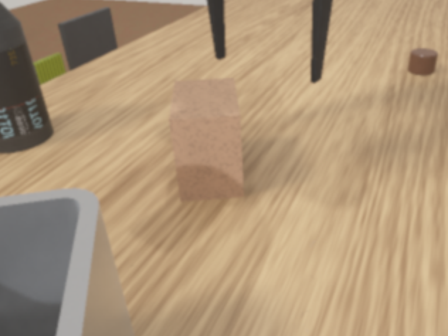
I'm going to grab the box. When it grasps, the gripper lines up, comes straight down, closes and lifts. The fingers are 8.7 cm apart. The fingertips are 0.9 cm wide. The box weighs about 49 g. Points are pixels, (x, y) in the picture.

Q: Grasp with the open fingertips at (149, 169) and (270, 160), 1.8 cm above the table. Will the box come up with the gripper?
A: Yes.
